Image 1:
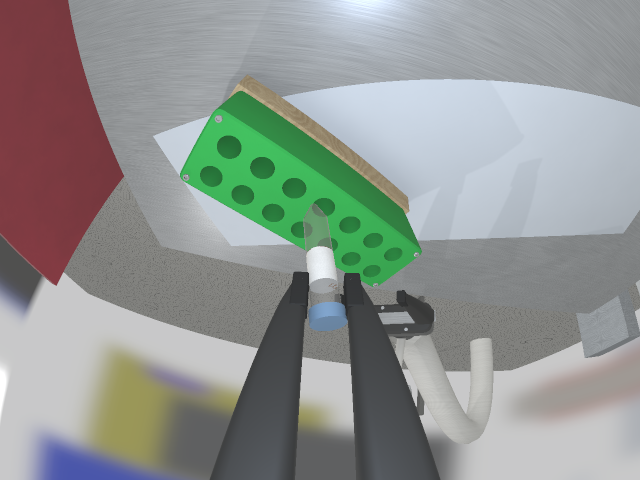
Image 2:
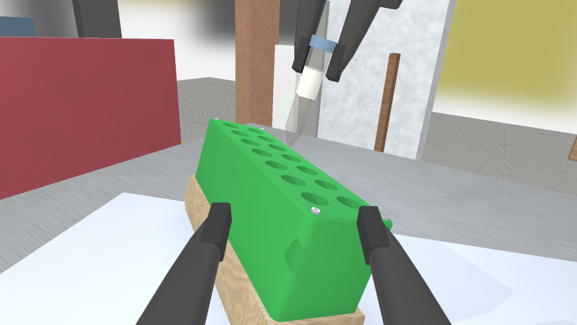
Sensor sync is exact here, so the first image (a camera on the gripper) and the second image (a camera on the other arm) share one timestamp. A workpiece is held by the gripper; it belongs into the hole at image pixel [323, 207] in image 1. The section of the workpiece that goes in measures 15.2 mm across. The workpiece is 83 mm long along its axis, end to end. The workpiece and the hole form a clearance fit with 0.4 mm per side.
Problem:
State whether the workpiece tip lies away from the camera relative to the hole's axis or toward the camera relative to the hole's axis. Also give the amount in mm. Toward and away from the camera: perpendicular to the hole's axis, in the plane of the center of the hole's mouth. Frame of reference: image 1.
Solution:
Toward, 7.2 mm

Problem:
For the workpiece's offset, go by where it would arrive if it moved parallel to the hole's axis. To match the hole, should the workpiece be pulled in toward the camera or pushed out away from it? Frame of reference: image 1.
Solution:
Pushed out

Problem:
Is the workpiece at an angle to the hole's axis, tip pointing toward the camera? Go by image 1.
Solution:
Yes

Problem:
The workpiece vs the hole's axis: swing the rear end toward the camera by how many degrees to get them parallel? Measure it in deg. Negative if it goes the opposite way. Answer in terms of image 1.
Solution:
8.4

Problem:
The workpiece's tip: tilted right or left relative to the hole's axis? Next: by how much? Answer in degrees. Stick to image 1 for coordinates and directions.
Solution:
Left, 3.1°

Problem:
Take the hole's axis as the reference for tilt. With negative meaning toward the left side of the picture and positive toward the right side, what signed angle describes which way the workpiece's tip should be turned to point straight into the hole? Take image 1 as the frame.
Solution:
+3.1°
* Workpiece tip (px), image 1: [313, 205]
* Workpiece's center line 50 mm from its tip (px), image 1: [321, 267]
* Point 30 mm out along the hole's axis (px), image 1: [326, 235]
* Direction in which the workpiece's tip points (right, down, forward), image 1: [-0.10, -0.76, 0.65]
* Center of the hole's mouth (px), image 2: [291, 158]
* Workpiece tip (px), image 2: [289, 145]
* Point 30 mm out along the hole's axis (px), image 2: [303, 121]
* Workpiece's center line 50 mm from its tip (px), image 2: [309, 84]
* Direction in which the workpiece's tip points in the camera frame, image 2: [-0.30, 0.87, 0.39]
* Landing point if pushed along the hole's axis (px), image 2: [286, 154]
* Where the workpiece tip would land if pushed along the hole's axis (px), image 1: [313, 199]

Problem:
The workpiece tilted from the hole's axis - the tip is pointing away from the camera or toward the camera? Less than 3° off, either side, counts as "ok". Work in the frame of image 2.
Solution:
Away

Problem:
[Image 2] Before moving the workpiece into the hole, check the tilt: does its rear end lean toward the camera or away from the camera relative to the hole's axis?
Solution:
Toward
